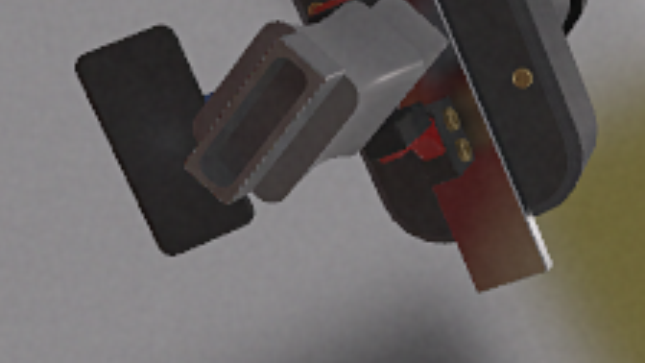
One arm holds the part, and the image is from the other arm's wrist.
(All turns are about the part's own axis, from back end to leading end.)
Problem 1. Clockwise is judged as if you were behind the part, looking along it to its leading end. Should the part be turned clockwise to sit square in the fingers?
no
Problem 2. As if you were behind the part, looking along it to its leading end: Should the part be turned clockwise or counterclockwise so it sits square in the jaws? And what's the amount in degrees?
27.6° counterclockwise
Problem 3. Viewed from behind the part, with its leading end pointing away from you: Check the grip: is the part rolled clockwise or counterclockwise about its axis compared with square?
clockwise
